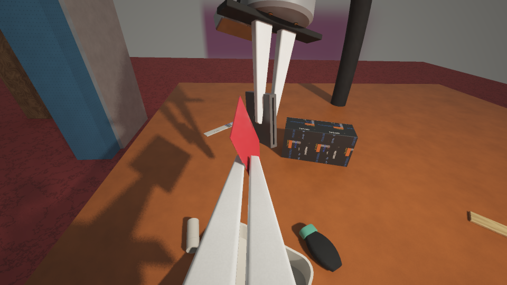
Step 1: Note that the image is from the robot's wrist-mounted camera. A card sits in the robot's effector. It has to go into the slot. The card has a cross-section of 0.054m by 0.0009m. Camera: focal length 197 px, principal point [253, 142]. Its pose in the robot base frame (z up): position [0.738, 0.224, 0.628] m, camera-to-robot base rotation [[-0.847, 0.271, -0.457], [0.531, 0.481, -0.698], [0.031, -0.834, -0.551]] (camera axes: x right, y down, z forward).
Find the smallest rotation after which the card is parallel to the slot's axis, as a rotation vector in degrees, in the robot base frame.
[8, -8, 32]
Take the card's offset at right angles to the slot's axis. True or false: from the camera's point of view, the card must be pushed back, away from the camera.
True
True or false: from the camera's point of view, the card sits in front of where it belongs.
True
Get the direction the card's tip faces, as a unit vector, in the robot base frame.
[-0.54, -0.84, -0.06]
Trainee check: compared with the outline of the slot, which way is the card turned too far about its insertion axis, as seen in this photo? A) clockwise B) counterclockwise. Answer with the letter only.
B
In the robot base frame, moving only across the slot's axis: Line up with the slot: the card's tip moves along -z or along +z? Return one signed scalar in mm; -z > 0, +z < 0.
10.3
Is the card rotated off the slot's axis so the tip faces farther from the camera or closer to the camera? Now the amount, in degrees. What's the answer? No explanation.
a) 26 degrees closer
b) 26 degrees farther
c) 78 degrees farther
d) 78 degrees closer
b
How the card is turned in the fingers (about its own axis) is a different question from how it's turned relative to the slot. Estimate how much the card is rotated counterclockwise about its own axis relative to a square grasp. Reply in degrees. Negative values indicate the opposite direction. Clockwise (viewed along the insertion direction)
25
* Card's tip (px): [249, 119]
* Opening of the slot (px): [273, 122]
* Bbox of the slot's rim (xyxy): [272, 98, 274, 144]
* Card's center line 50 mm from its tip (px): [248, 143]
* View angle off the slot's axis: 39 degrees
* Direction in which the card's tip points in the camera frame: [0.01, -0.50, 0.87]
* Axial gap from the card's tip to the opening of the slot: 1.3 mm
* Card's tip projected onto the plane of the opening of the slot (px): [249, 119]
